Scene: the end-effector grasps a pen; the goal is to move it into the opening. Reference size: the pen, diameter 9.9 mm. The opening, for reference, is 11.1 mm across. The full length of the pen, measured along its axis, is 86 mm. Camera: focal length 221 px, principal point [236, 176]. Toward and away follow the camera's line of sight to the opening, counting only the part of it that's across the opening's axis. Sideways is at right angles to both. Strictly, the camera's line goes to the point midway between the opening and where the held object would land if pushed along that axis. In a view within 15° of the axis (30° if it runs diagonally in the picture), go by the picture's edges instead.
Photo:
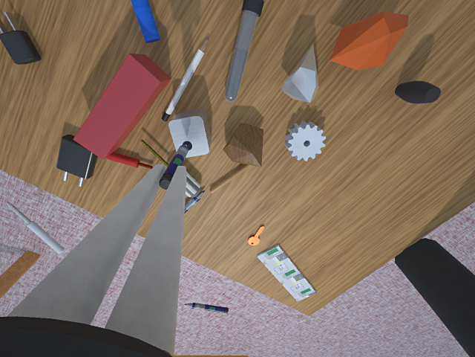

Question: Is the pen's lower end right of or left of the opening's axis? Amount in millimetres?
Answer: Left, 2 mm
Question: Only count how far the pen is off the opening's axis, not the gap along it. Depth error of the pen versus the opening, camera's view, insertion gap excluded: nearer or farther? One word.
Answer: nearer
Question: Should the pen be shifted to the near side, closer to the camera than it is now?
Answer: No
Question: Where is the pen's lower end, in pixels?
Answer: [186, 144]
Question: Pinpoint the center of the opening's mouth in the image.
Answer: [187, 145]
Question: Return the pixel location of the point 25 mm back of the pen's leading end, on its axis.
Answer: [181, 153]
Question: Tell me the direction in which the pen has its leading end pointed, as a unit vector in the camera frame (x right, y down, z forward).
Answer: [-0.03, -0.46, 0.89]
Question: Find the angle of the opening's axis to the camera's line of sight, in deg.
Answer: 22°
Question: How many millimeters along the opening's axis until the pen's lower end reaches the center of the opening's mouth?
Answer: Hard to tell at this size: about 0 to 22 mm. A closer look would help.
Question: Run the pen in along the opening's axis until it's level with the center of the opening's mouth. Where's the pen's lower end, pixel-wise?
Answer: [187, 142]
